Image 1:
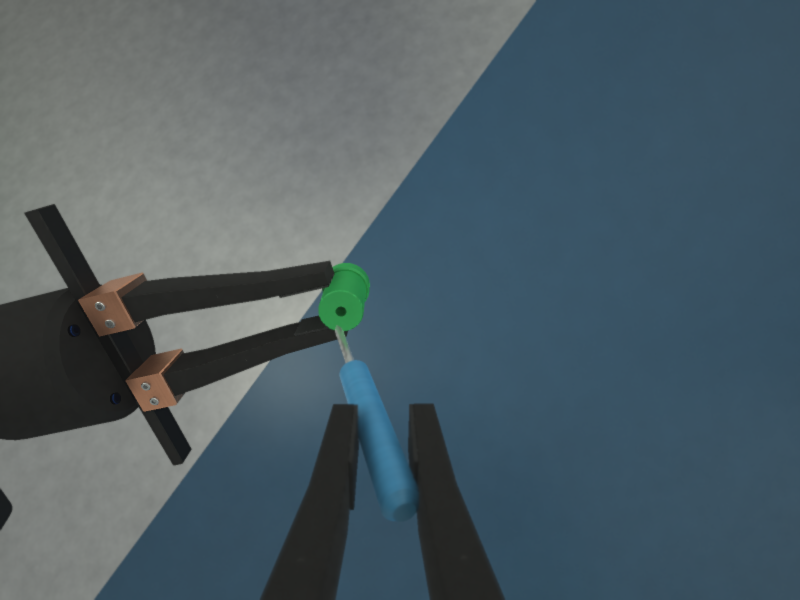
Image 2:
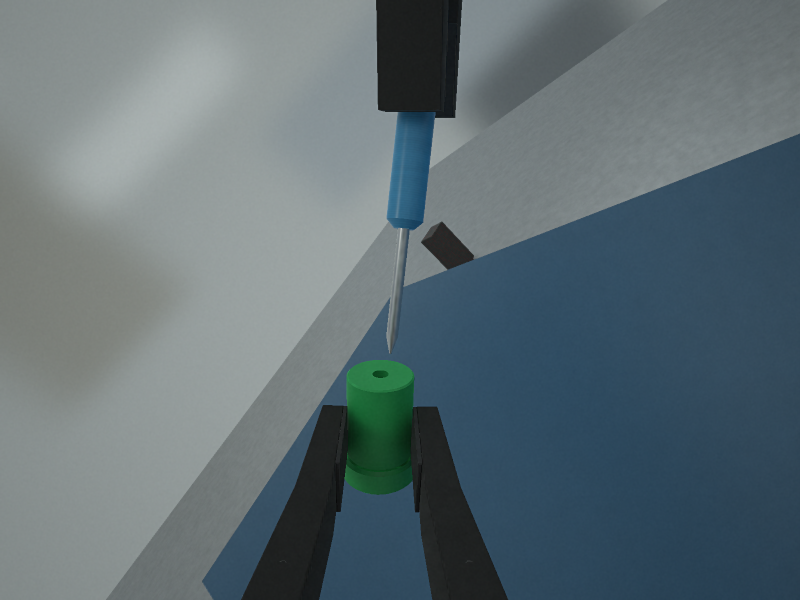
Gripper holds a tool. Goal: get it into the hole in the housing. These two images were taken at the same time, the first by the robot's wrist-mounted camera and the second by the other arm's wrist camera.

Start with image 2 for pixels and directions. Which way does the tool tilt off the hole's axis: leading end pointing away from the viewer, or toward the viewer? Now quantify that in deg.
Toward, 14°
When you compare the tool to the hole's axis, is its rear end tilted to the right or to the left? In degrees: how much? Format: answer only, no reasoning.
Right, 5°
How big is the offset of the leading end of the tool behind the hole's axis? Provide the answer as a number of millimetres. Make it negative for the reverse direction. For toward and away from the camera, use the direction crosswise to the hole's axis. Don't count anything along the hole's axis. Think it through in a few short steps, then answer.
Image 2: leading end at [390, 354], hole at [380, 374]
Image 1: leading end at [336, 325], hole at [340, 311]
Let g be the gap along the axis, d the offset away from image 2's camera, and s the offset to the right in image 2
s ≈ 2.4 mm
In image 2 it looks 5.0 mm out along the axis: 0.89 g + 0.46 d - 0.01 s = 5.0
In image 1 it looks -0.4 mm across the axis (right is positive): 0.88 d + 0.47 s = -0.4
Solving: g = 6.5 mm, d = -1.7 mm
Final answer: -1.7
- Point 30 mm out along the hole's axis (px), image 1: [332, 349]
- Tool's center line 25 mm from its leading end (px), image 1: [349, 359]
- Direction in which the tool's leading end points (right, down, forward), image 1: [-0.28, -0.40, 0.87]
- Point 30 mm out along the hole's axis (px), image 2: [382, 260]
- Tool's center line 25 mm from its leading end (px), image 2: [401, 254]
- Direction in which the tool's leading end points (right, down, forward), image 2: [-0.11, 0.99, 0.08]
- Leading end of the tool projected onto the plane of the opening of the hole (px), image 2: [389, 377]
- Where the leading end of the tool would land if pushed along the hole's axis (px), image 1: [338, 318]
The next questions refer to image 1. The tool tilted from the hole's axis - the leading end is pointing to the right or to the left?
Left
